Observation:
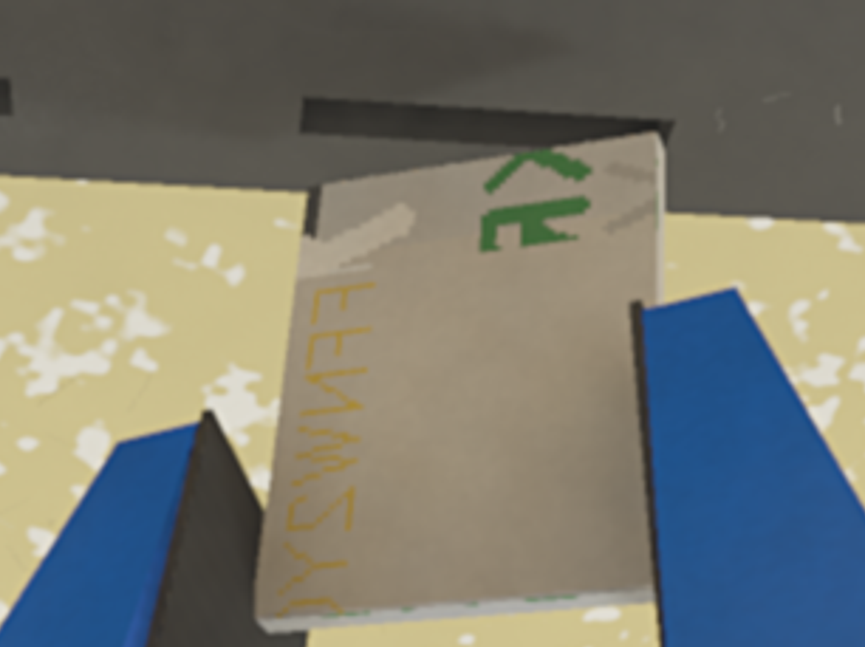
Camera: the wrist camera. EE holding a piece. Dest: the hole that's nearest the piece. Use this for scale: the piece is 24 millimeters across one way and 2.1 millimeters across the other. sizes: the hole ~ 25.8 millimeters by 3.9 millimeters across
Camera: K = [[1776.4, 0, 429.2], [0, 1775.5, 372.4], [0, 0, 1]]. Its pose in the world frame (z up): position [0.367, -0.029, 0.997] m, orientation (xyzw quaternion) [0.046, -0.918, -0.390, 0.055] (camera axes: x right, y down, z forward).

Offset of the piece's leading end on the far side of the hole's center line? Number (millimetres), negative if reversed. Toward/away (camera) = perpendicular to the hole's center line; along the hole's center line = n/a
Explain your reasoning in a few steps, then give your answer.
Leading end at [481, 168], hole at [487, 126]
Gap along the axis ≈ 5.7 mm
Pushed straight in, it lands at [477, 101]
Its miss has a component of 26.5 px towards the camera
Scale that way ≈ 9.37 px/mm
Offset = 26.5 / 9.37 = 2.8 mm
So: -2.8
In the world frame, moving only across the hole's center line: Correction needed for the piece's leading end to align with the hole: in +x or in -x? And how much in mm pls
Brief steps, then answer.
Move right ≈ 0.6 mm, along [-0.98, -0.20, 0.04]
Move away from the camera ≈ 2.8 mm, along [-0.20, 0.96, -0.21]
x: 0.6 × -0.98 + 2.8 × -0.2 = -1.1 mm
So: 1.1 mm -x
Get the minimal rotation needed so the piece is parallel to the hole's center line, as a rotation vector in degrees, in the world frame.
[0, -6, 1]
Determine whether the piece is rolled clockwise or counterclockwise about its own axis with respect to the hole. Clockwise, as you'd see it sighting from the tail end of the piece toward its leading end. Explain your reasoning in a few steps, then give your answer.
Across its leading end, its midline runs from [313, 194] to [660, 140]
Matched to the hole, that would run from [301, 142] to [659, 193]
So it's rolled about 26° counterclockwise
So: Counterclockwise
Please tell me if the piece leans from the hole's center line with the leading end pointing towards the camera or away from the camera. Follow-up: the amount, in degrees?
1° away
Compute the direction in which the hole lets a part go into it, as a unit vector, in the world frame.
[0.00, -0.22, -0.98]
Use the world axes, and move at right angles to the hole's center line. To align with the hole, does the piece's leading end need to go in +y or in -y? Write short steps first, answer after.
Move right ≈ 0.6 mm, along [-0.98, -0.20, 0.04]
Move away from the camera ≈ 2.8 mm, along [-0.20, 0.96, -0.21]
y: 0.6 × -0.2 + 2.8 × 0.96 = 2.6 mm
So: +y
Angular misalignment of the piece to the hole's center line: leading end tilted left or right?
Right
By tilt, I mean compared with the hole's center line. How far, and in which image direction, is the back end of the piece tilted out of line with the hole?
6° to the left
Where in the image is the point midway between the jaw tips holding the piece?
[460, 462]
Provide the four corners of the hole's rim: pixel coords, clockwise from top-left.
[303, 96], [676, 120], [662, 155], [298, 133]
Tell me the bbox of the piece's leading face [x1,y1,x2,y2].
[307, 130, 664, 203]
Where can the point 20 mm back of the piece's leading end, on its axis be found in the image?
[464, 429]
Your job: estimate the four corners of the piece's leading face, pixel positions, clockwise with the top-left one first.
[307, 184], [657, 130], [664, 150], [318, 203]
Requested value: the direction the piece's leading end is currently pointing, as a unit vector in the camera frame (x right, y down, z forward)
[0.07, -0.85, 0.53]
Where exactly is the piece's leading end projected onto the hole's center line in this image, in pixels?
[492, 193]
